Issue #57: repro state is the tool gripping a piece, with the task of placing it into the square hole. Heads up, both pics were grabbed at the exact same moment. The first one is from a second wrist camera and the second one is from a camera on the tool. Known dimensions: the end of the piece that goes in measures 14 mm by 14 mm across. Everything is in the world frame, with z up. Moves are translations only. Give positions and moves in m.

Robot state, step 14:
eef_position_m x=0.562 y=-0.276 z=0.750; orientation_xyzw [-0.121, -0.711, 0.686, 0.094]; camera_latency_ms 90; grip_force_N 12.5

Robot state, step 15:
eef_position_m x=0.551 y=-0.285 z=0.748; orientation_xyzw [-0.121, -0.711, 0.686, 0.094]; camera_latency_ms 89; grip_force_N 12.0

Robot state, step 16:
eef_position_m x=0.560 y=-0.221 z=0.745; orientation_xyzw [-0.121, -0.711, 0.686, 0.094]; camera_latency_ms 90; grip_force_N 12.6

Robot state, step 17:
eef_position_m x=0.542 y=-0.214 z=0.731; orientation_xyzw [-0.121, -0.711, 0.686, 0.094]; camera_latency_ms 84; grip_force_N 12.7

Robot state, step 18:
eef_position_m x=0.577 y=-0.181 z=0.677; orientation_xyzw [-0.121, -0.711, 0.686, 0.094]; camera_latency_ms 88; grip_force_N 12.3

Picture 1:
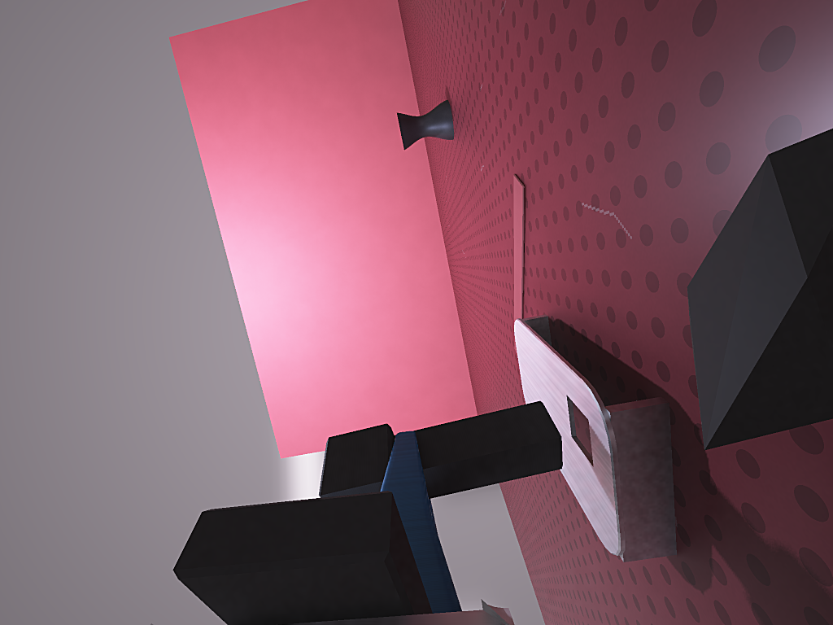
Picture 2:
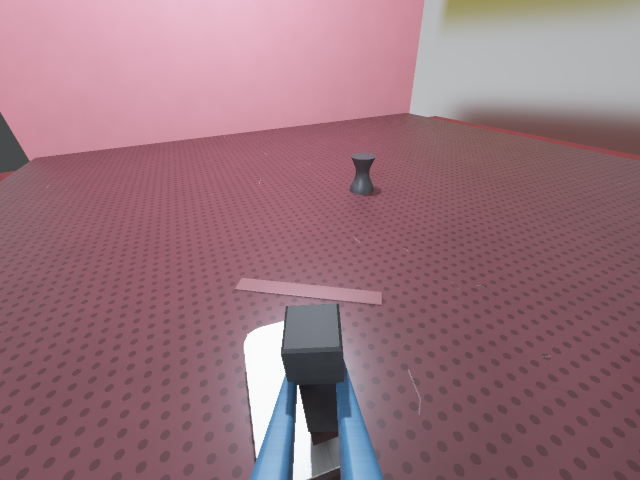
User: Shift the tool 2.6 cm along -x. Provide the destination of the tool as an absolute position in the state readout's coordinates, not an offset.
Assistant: x=0.551 y=-0.181 z=0.677
